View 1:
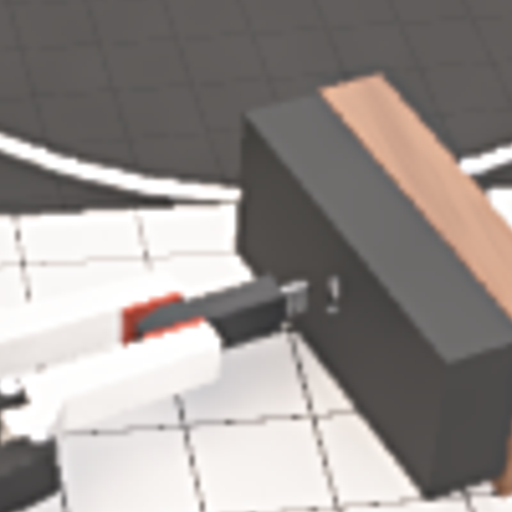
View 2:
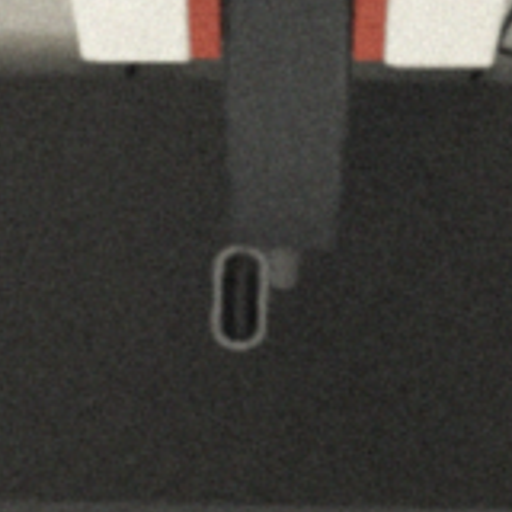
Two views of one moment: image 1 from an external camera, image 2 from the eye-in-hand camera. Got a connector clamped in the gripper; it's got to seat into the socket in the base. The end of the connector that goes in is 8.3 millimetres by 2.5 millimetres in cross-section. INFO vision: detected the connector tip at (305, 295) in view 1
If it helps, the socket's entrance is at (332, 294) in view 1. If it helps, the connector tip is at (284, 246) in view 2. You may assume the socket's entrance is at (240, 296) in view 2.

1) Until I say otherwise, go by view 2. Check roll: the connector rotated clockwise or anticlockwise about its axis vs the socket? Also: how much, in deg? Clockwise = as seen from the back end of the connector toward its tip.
0 deg

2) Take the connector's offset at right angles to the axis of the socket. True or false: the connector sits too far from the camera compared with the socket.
True

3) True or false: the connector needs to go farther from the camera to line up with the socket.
False
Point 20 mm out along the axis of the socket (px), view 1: (252, 317)
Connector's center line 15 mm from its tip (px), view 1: (246, 312)
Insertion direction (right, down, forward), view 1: [0.85, -0.24, 0.47]
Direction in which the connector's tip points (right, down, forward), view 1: [0.85, -0.24, 0.47]
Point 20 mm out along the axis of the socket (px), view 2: (238, 132)
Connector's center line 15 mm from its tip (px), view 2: (286, 119)
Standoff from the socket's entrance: 4.8 mm
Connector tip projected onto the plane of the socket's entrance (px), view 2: (283, 282)
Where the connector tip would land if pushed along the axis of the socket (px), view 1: (324, 289)
